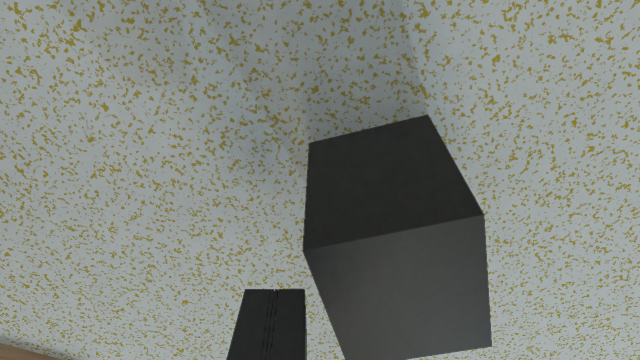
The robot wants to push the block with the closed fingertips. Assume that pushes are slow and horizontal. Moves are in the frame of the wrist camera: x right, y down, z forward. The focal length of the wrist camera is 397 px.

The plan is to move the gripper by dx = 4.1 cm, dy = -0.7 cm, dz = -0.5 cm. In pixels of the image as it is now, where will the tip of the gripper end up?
(396, 293)

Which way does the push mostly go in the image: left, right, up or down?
right

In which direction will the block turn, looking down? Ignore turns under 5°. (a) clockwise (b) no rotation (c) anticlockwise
c

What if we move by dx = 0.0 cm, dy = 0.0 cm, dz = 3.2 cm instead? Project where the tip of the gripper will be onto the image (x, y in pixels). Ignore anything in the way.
(284, 286)

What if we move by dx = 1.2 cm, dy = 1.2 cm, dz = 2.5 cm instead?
(311, 318)
